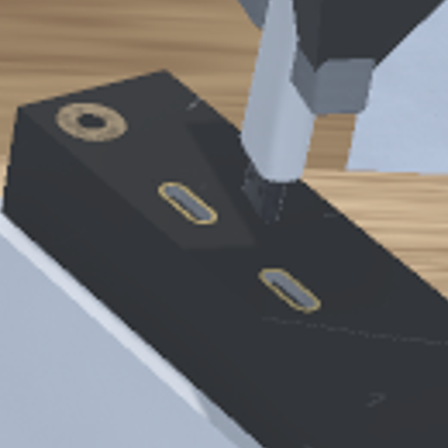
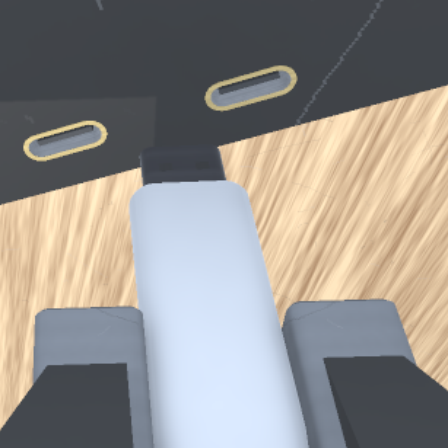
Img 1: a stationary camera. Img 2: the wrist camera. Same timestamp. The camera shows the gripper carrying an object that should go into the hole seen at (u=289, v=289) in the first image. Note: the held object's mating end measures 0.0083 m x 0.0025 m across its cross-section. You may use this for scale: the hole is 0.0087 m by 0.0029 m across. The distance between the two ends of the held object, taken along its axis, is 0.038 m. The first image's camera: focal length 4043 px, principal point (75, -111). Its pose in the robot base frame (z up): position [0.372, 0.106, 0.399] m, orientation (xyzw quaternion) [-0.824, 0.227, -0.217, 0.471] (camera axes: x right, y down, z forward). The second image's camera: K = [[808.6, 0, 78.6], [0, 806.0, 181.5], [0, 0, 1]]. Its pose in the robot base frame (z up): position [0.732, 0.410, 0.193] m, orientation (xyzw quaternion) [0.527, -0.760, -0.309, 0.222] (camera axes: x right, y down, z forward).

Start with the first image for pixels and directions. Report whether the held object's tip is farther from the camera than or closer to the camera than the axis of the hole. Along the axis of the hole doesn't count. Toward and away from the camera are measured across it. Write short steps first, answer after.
The first image: leading end at (260, 205), hole at (289, 289)
The second image: leading end at (179, 153), hole at (250, 88)
Let g be the gap along the axis, d the offset away from the first image's camera, and s the offset to the right in the first image
s ≈ -5.7 mm
In the first image it looks 9.7 mm out along the axis: 0.84 g + 0.54 d = 9.7
In the second image it looks 4.5 mm out along the axis: 0.64 g - 0.53 d - 0.55 s = 4.5
Solving: g = 7.4 mm, d = 6.4 mm
So: Farther
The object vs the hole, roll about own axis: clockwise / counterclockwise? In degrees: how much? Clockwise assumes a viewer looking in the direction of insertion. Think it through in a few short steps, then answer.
Across its leading end, its midline runs from (251, 205) to (269, 204)
Matched to the hole, that would run from (252, 207) to (268, 203)
So it's rolled about 18° clockwise
So: Clockwise, 18 deg
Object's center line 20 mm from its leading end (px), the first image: (289, 70)
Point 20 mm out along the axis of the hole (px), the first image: (317, 155)
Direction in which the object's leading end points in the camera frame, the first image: [-0.16, 0.87, 0.47]
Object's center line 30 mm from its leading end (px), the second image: (223, 413)
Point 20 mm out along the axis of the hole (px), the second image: (286, 226)
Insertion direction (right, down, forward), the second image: [-0.01, -0.70, 0.71]
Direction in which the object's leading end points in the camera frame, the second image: [-0.02, -0.69, 0.72]
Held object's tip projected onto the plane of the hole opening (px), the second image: (172, 107)
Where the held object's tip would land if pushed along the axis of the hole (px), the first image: (250, 254)
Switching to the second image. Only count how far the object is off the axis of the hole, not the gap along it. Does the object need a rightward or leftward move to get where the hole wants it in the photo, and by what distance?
Rightward, 8.5 mm
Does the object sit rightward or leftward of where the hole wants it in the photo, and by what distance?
Leftward, 8.5 mm
